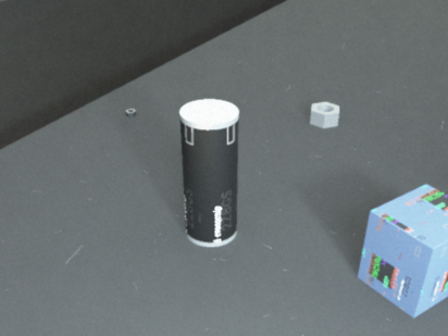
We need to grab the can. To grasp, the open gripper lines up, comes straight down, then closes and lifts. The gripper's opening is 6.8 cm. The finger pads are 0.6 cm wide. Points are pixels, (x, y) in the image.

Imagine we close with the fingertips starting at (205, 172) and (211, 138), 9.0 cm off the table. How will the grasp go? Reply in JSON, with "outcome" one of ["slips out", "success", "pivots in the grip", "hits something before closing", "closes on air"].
{"outcome": "success"}
